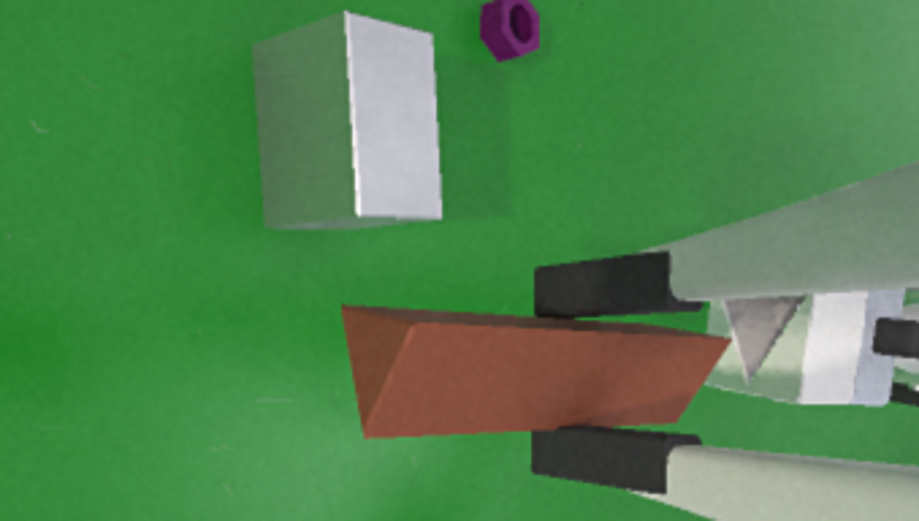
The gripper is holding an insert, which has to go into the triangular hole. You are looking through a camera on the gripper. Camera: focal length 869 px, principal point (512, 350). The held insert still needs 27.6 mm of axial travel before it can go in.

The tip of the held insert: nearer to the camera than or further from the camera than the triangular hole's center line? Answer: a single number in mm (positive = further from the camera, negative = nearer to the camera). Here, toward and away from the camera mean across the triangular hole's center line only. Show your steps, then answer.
Tip at (686, 362), triangular hole at (755, 322)
Gap along the axis ≈ 27.6 mm
Pushed straight in, it lands at (781, 367)
Its miss has a component of 30.3 px nearer to the camera
Scale that way ≈ 4.02 px/mm
Offset = 30.3 / 4.02 = 7.5 mm
Final answer: -7.5

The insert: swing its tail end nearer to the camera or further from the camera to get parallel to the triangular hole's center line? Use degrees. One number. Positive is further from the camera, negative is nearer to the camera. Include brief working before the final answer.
Tip at (686, 362)
50 mm back along its center line: (467, 357)
If it were straight, that would be at (451, 348)
The difference has a component of 15.4 px nearer to the camera
At about 3.63 px/mm, that's 15.4 / 3.63 = 4.2 mm
Its tail end leans asin(4.2 / 50) = 5° that way, so its tip points further from the camera
Final answer: +5
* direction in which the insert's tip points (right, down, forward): [0.76, 0.02, 0.65]
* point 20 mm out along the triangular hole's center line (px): (688, 315)
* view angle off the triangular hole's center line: 39°
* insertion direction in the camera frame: [0.81, 0.05, 0.58]
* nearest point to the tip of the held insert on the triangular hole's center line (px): (660, 312)
